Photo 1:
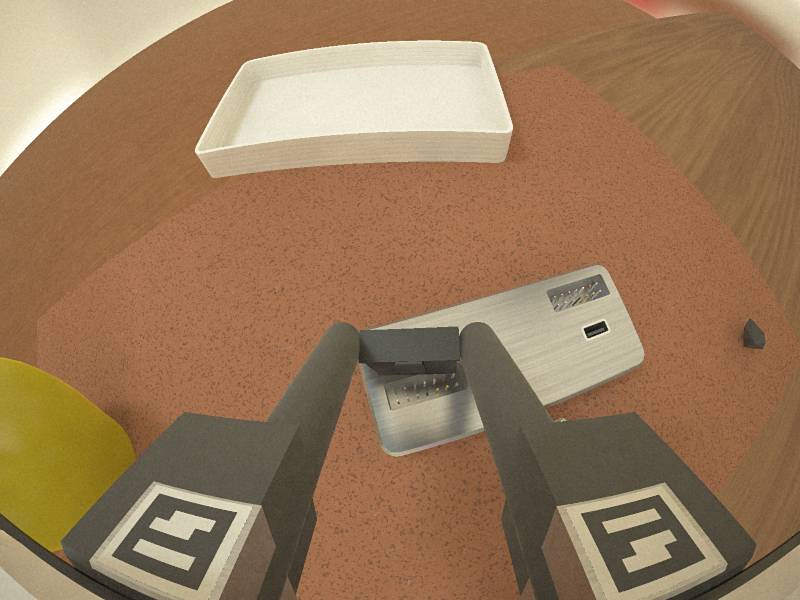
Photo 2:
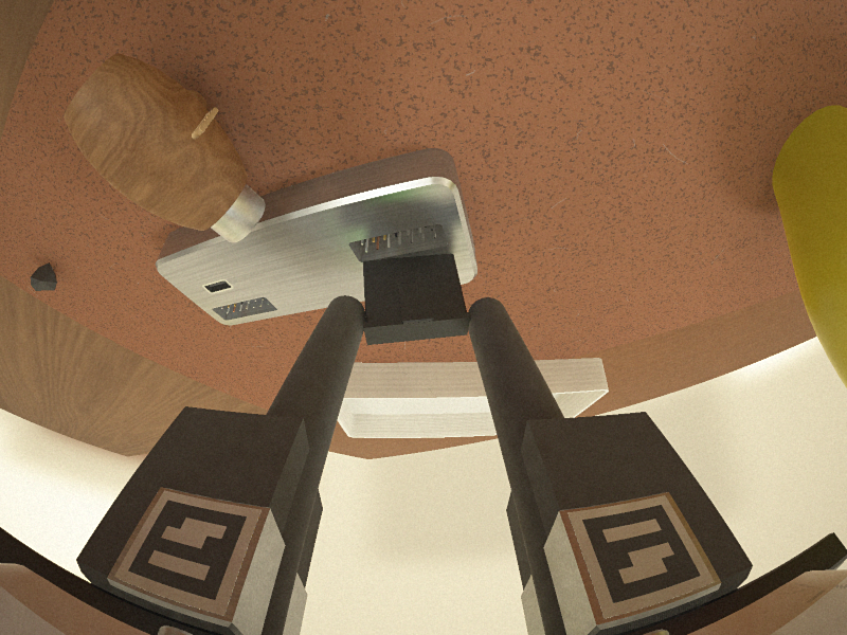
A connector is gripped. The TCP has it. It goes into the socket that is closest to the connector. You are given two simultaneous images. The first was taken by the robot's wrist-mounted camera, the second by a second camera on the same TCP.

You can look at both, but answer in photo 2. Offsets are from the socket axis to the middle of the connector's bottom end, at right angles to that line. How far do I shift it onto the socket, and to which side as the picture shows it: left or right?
4 mm to the left

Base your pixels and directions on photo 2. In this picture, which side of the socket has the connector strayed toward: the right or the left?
It has strayed toward the right.

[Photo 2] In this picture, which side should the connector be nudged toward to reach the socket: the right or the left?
It should be nudged toward the left.

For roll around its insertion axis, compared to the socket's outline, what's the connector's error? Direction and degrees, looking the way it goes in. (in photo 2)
Clockwise 16°

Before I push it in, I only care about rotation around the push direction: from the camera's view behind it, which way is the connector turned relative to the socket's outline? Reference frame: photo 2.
Clockwise

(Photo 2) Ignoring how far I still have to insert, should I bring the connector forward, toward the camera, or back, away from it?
I should bring it forward.

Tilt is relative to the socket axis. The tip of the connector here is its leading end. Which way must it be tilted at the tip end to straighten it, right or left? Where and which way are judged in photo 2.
right

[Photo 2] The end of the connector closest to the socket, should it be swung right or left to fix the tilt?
It should be swung right.

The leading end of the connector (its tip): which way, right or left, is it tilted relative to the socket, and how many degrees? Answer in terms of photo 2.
Left, 6°
